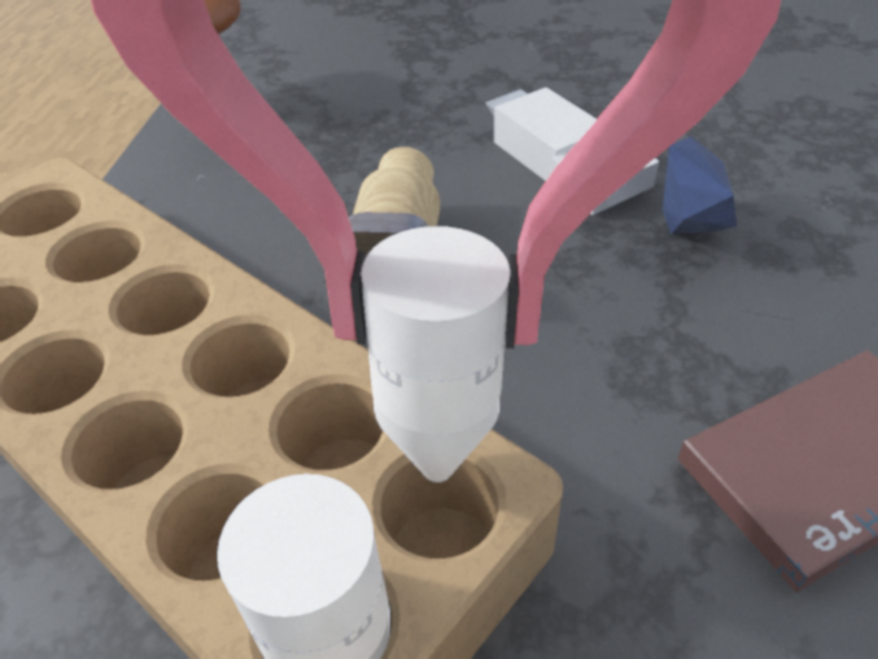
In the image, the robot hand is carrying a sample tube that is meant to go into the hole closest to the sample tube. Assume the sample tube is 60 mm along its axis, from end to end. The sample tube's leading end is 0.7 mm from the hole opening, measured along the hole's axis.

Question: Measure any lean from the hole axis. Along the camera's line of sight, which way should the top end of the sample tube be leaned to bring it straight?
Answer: Toward the camera
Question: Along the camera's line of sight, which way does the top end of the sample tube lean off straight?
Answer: Away from the camera
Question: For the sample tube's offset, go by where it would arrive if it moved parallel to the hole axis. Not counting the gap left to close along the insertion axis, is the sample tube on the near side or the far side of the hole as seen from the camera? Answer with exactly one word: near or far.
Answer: far
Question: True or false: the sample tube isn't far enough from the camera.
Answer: False
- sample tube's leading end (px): (437, 470)
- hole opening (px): (439, 499)
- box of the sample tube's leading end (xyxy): [423, 458, 451, 481]
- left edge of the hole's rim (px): (379, 504)
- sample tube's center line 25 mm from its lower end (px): (437, 399)
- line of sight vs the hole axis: 31°
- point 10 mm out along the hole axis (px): (437, 475)
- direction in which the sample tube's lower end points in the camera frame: [0.01, 0.73, 0.69]
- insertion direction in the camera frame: [0.04, 0.69, 0.72]
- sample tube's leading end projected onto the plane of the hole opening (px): (437, 471)
